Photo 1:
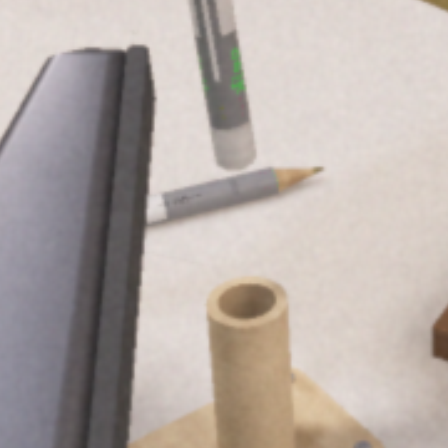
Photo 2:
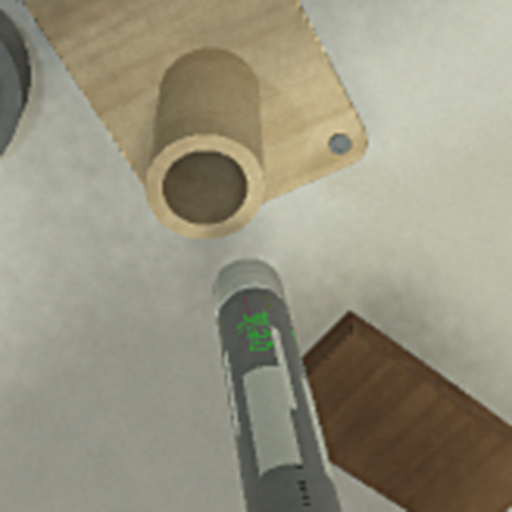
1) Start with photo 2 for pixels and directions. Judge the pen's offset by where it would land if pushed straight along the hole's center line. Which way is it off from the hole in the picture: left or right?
Right
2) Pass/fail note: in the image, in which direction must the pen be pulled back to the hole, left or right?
Left
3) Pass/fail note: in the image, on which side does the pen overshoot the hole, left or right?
Right
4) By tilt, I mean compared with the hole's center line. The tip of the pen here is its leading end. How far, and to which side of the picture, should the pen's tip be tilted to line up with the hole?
4.0° to the right
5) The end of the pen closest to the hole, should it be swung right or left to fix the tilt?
It should be swung right.
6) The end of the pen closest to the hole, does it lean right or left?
It leans left.
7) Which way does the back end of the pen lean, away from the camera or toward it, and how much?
Toward the camera, 4.8 degrees.
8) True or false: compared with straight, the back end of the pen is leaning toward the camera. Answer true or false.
true
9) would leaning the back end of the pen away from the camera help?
yes
